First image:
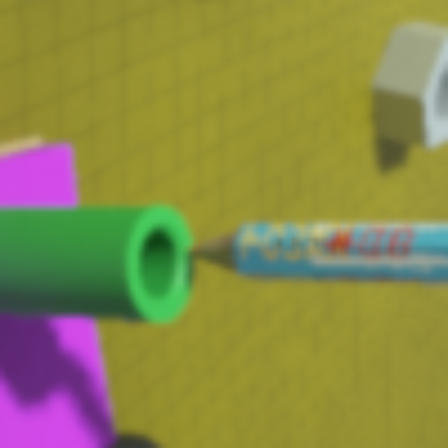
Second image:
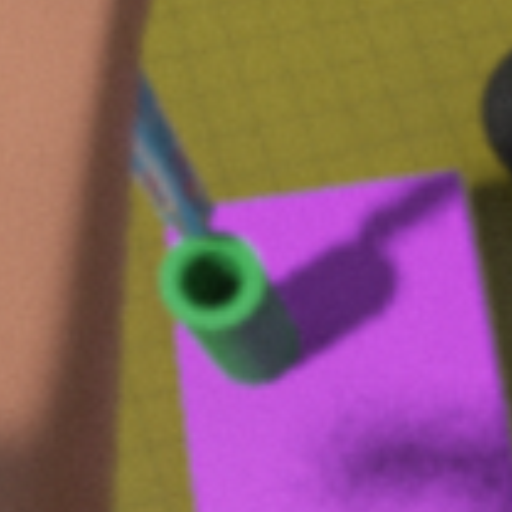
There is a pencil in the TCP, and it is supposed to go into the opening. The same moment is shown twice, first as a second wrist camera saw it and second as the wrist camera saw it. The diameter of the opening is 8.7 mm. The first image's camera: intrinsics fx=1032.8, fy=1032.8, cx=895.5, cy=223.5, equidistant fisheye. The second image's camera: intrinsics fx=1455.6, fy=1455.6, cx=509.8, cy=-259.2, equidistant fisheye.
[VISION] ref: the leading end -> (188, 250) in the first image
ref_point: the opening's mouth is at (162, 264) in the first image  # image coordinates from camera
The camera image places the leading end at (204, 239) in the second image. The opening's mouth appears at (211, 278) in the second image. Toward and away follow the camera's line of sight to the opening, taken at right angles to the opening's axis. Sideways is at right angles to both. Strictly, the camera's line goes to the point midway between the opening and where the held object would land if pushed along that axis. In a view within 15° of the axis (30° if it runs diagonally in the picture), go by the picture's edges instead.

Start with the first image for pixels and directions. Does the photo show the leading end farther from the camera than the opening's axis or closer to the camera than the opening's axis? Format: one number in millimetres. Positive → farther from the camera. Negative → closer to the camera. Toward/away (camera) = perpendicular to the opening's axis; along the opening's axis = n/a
6
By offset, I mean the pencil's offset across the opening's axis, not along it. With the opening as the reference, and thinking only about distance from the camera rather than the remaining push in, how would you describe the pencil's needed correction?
Closer to the camera
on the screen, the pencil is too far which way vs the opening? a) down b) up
b
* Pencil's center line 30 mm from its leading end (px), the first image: (383, 253)
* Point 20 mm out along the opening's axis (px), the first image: (289, 266)
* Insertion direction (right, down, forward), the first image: [-1.00, 0.00, -0.04]
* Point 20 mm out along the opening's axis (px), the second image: (182, 232)
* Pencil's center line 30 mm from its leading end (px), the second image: (158, 161)
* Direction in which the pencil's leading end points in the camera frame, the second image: [0.00, 0.61, 0.79]
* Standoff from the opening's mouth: 0 mm
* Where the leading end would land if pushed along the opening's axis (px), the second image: (204, 239)
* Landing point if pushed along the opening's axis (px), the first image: (187, 250)
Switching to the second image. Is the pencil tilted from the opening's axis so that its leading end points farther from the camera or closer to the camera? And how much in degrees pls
0 deg
